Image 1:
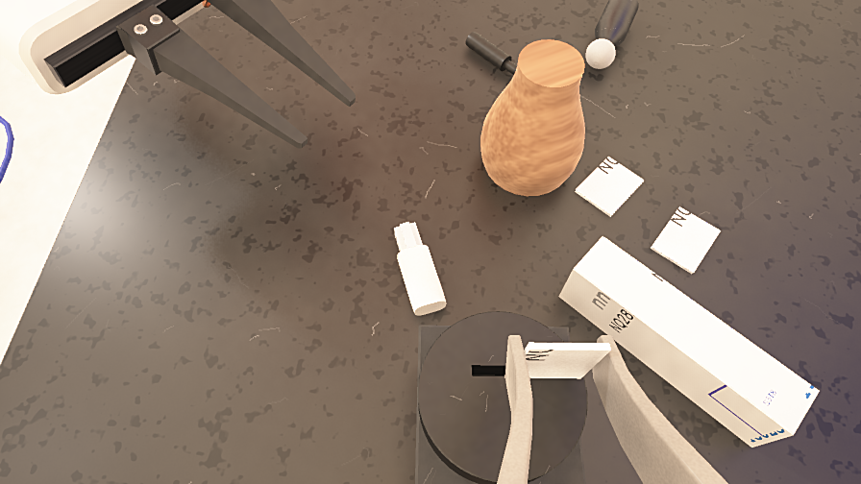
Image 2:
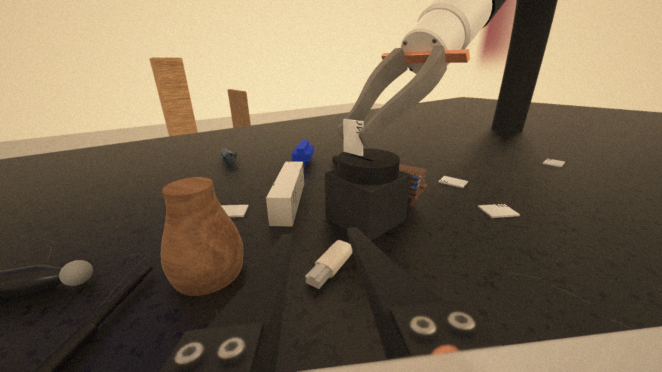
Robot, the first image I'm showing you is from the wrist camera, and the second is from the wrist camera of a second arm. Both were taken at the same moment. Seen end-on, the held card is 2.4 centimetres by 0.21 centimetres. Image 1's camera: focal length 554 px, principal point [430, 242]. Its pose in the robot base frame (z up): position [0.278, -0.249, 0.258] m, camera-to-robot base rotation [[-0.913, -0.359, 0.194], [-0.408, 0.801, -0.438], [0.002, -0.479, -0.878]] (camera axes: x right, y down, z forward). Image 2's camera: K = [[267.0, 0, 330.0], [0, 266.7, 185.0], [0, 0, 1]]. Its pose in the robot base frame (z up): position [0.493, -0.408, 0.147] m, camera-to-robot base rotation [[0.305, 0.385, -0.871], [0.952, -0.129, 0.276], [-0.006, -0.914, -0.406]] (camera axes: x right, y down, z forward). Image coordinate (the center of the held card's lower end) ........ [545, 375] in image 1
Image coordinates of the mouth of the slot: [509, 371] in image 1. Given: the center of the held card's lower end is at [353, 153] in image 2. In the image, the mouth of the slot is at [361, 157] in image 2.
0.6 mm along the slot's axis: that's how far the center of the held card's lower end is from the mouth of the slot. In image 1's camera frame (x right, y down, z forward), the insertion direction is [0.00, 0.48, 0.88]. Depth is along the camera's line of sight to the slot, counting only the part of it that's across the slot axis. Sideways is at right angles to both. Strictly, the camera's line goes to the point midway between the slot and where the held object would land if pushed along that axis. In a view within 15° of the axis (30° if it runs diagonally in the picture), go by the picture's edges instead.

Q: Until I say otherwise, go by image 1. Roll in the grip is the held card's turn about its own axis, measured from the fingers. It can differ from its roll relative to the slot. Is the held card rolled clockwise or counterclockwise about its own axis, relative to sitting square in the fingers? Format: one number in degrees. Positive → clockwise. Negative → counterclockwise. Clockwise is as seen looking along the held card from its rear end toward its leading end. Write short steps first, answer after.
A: Across its leading end, its midline runs from [511, 375] to [580, 375]
Square in the fingers, that would run from [511, 375] to [580, 375]
So it's rolled about 0°
So: 0

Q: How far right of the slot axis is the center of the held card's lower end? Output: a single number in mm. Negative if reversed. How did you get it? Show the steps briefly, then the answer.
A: Leading end at [545, 375], slot at [509, 371]
Gap along the axis ≈ 0.6 mm
Pushed straight in, it lands at [545, 375]
Its miss has a component of 34.0 px right
Scale that way ≈ 3.0 px/mm
Offset = 34.0 / 3.0 = 11.3 mm
So: 11.3

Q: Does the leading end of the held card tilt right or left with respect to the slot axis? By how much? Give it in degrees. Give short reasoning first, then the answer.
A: Leading end at [545, 375]
30 mm back along its center line: [568, 348]
If it were straight, that would be at [564, 348]
The difference has a component of 3.4 px right
At about 3.54 px/mm, that's 3.4 / 3.54 = 1.0 mm
Its rear end leans asin(1.0 / 30) = 2° that way, so its leading end points left
So: left, 2°
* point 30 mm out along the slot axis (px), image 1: [521, 343]
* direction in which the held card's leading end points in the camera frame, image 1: [-0.04, 0.48, 0.88]
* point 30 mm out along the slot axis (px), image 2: [362, 125]
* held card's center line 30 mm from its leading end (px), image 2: [353, 122]
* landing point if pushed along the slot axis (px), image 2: [353, 154]
